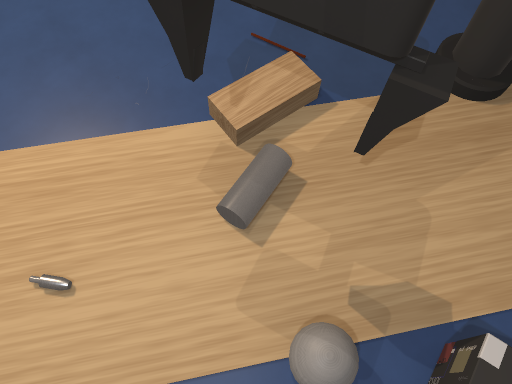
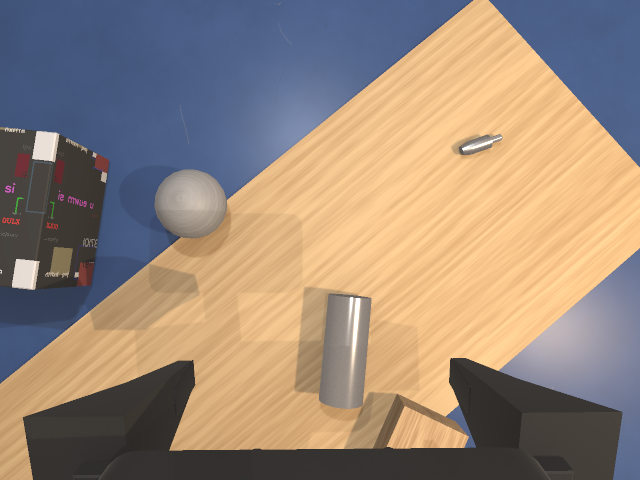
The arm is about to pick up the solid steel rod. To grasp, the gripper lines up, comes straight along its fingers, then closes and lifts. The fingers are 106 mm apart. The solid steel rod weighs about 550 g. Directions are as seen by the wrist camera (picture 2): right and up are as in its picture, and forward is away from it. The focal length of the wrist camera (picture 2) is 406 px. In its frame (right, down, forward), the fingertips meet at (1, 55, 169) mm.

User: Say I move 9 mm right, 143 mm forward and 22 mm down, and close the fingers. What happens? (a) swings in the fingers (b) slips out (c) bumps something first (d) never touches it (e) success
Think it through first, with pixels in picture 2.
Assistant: Open fingertips: (263, 340) and (401, 339)
Their height above the table: 17 mm
Way in: clear.
The fingers overlap it by 19 mm from their tips.
Width at the pads: 33 mm
Once gripped, the pads press on it head-on.
Weight: about 550 g
Center of mass: (345, 348)
The pads can hold that.
Answer: e

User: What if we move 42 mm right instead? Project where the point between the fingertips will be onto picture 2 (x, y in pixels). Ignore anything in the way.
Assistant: (422, 371)

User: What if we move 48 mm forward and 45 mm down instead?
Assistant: (321, 427)

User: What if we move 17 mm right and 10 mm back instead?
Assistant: (366, 380)

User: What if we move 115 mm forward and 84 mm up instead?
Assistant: (321, 198)

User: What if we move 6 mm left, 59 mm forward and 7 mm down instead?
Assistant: (311, 349)

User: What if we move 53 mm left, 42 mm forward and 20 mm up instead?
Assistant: (219, 306)

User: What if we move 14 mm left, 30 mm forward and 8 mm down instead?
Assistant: (292, 367)

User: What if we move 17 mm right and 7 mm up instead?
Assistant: (362, 355)
